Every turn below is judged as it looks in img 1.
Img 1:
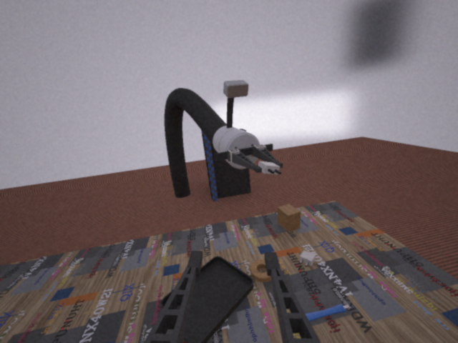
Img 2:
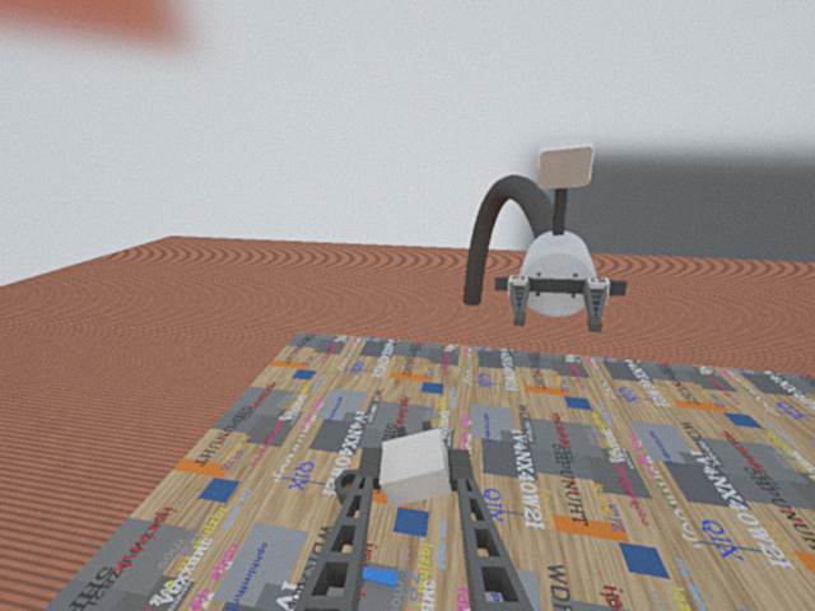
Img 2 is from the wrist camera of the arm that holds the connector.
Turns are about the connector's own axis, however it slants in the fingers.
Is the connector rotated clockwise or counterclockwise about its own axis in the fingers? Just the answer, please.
clockwise
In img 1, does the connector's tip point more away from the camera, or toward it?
toward
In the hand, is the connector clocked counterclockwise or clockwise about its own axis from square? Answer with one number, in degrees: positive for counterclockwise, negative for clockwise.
-17
